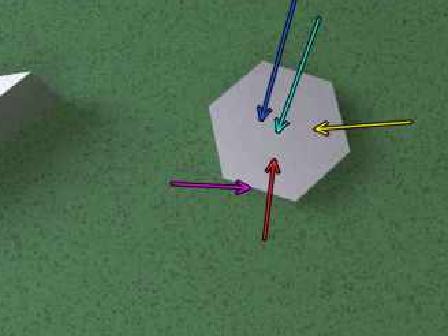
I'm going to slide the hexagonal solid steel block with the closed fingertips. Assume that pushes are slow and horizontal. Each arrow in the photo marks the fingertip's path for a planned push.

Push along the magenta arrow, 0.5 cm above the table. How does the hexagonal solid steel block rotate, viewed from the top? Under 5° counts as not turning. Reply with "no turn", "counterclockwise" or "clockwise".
counterclockwise

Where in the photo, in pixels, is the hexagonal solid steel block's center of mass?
(277, 132)

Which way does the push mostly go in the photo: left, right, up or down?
right

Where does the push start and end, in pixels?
From (172, 183) to (248, 187)
